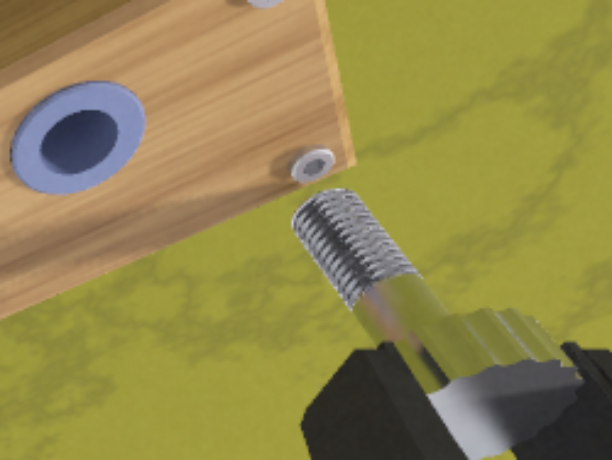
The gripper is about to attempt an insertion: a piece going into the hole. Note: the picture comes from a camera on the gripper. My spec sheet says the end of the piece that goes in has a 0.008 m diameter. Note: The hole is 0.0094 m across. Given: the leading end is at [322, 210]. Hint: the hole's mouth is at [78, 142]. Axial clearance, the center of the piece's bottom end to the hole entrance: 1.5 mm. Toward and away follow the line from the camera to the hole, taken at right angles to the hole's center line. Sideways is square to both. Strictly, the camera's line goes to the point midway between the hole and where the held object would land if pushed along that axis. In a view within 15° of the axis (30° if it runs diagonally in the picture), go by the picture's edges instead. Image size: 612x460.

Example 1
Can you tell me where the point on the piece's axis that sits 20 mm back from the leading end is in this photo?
[403, 317]

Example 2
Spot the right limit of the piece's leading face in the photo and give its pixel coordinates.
[353, 192]

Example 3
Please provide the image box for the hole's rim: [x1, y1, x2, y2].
[39, 109, 117, 174]

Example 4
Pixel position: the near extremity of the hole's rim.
[60, 119]

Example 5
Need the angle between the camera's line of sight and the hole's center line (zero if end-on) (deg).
39.1

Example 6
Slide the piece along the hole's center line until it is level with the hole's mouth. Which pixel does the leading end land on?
[317, 203]

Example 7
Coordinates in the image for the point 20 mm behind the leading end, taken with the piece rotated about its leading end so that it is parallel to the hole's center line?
[402, 309]

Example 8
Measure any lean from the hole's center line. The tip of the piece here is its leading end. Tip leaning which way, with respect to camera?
Toward the camera.

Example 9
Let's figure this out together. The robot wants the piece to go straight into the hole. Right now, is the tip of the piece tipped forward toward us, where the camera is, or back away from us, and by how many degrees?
Forward toward us, 4.8 degrees.

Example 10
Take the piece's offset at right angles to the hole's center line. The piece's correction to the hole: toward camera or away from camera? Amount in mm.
Toward camera, 31 mm.

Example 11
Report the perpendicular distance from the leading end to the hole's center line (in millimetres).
36
